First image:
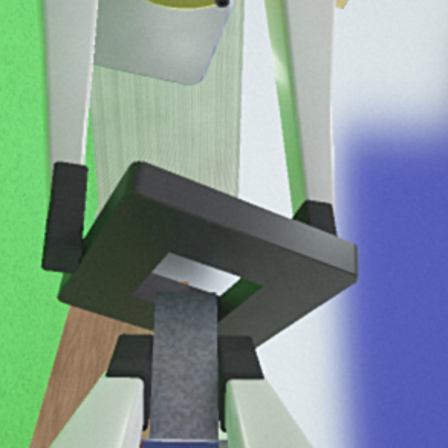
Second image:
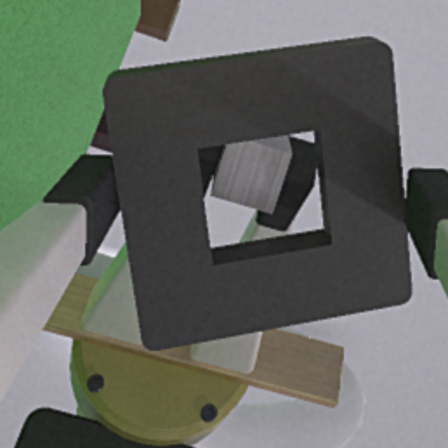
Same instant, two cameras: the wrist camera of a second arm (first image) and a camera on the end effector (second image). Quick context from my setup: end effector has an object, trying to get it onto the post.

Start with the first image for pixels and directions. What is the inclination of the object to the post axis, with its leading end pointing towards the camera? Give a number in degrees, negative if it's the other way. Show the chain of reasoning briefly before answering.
Leading end at (195, 290)
10 mm back along its center line: (200, 249)
If it were straight, that would be at (195, 249)
The difference has a component of 0.0 px closer to the camera
At about 2.61 px/mm, that's 0.0 / 2.61 = 0.0 mm
Its tail end leans asin(0.0 / 10) = 0° that way
Answer: 0

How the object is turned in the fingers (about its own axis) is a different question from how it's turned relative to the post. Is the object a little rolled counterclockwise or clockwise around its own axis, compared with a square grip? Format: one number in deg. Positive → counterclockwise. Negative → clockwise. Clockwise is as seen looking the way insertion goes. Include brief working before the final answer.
Across its leading end, its midline runs from (85, 253) to (294, 324)
Square in the fingers, that would run from (81, 262) to (302, 317)
So it's rolled about 9° counterclockwise
Answer: 9

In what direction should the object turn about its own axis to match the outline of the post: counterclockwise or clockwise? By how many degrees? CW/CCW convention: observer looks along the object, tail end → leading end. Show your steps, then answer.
Across its leading end, its midline runs from (85, 253) to (294, 324)
Matched to the post, that would run from (80, 278) to (311, 304)
So it's rolled about 24° counterclockwise
Answer: 24 degrees clockwise

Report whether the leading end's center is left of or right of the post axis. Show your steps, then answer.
Leading end at (195, 290), post at (185, 305)
Gap along the axis ≈ 3.4 mm
Pushed straight on, it lands at (194, 306)
Its miss has a component of 9.0 px right
Scale that way ≈ 5.07 px/mm
Offset = 9.0 / 5.07 = 1.8 mm
Answer: right

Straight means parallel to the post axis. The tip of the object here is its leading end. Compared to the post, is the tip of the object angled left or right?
Left.

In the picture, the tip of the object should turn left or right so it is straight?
right

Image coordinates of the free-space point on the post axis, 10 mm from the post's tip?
(186, 262)

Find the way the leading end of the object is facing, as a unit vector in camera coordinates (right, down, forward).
[-0.13, 0.83, -0.54]

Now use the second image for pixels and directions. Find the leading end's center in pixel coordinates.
(261, 183)

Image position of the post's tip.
(251, 174)

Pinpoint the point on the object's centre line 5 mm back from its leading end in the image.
(265, 193)

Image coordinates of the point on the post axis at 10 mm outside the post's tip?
(251, 193)

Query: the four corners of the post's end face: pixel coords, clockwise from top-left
(229, 135), (292, 153), (272, 214), (210, 196)

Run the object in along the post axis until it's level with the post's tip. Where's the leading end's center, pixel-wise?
(260, 177)
